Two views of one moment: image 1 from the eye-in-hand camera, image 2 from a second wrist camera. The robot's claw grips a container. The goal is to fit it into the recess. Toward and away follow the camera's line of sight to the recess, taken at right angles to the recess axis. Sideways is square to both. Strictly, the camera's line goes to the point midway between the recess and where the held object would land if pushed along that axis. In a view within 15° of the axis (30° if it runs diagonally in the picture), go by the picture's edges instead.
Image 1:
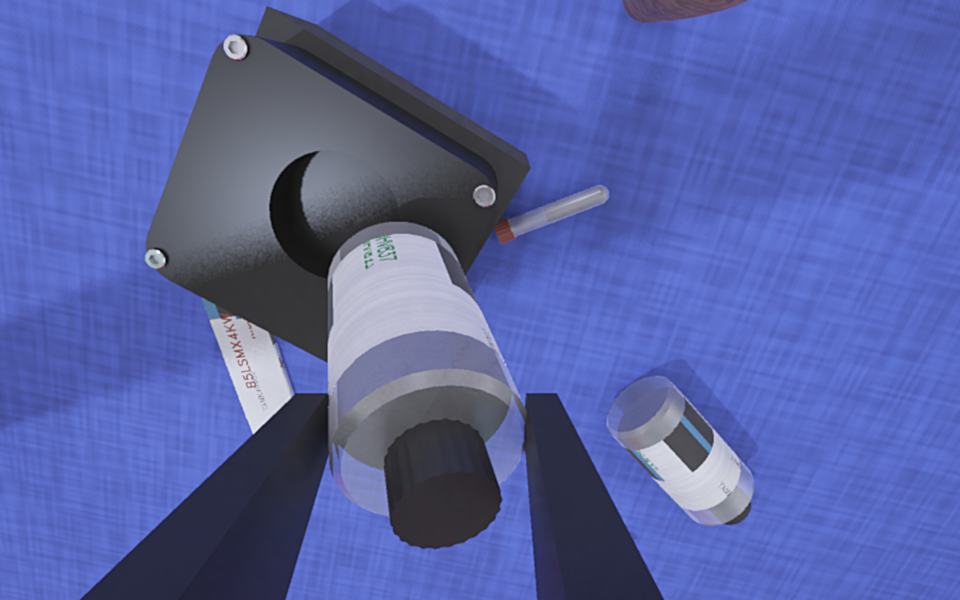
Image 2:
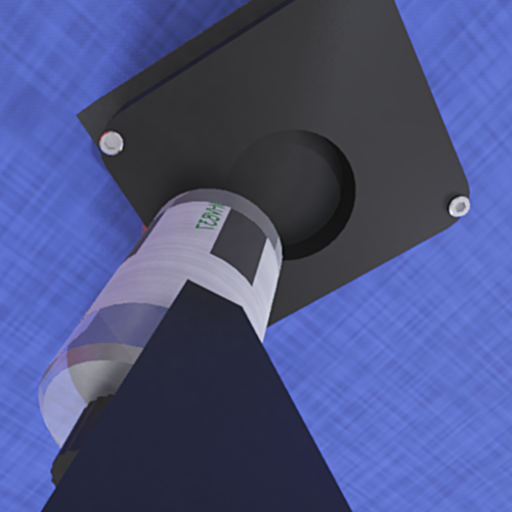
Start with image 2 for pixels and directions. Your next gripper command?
Swing the container's back end 19 deg to the right, pivoting on its leading end. Shift the container 25.4 mm to the right. Then slide it straight in.
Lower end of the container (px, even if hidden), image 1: [395, 279]
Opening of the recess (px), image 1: [334, 218]
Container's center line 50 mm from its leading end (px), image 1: [420, 390]
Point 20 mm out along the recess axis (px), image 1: [312, 233]
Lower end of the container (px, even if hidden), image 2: [216, 248]
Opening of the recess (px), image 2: [289, 198]
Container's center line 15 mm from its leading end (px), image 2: [203, 275]
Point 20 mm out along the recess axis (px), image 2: [304, 217]
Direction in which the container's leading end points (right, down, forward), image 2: [0.23, -0.52, 0.82]
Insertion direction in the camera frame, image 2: [-0.06, -0.38, 0.92]
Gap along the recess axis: 13.0 mm
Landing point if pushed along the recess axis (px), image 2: [212, 233]
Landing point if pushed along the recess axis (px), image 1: [403, 266]
